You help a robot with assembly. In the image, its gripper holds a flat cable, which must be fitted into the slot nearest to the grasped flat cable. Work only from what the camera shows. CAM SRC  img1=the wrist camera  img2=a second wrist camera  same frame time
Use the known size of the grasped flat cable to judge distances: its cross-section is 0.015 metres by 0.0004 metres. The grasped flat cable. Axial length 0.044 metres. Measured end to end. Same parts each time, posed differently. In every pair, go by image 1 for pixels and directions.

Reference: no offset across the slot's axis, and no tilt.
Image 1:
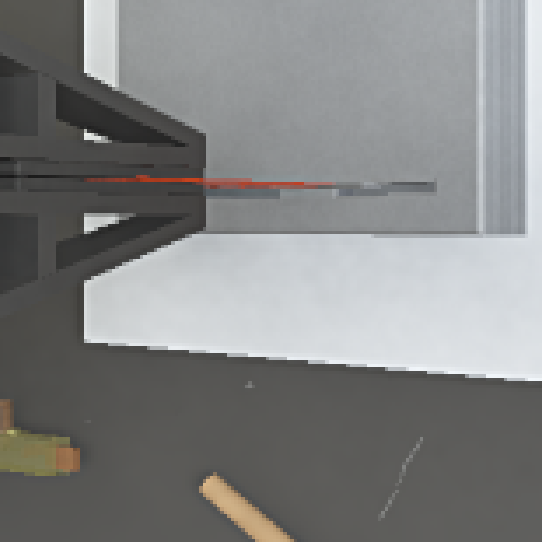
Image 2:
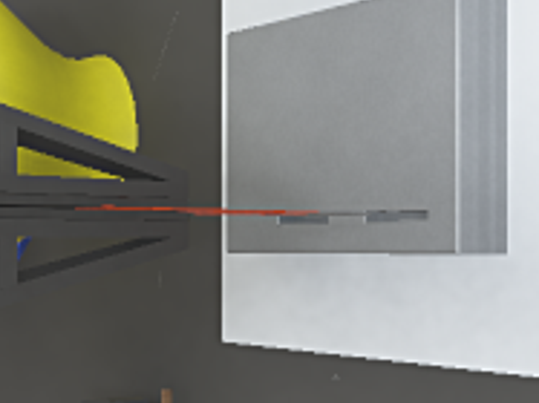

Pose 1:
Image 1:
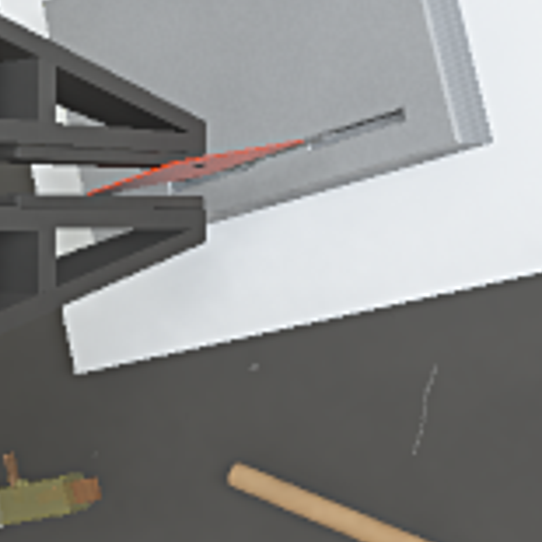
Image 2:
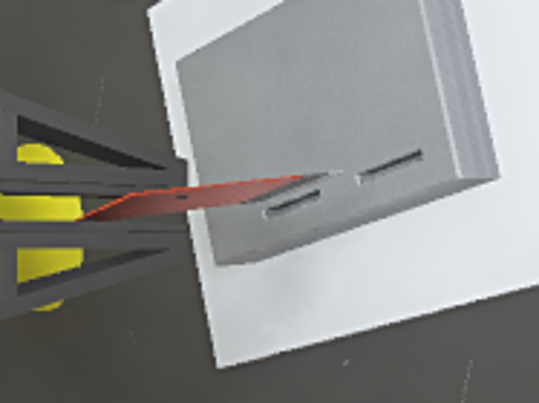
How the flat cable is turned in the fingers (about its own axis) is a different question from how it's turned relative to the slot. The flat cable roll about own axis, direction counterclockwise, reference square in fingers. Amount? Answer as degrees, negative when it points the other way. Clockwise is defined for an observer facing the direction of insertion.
16
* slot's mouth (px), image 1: [354, 129]
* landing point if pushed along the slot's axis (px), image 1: [355, 148]
